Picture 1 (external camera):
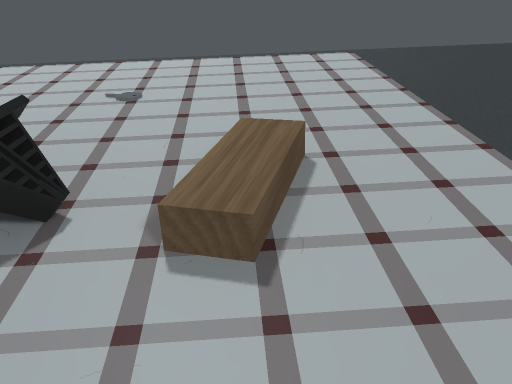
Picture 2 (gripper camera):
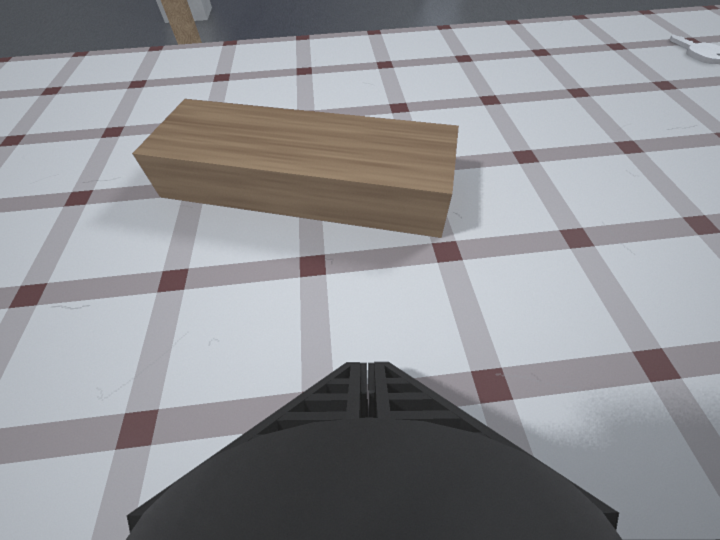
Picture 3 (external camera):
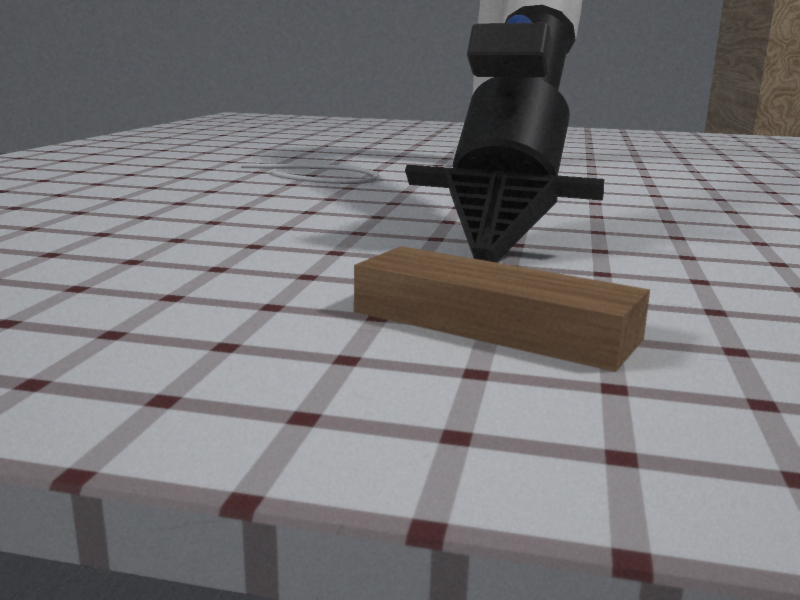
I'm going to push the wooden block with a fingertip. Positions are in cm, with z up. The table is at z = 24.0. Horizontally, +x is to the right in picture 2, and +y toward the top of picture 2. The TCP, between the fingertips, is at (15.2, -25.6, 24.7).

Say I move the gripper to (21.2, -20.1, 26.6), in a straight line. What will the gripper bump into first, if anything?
Nothing
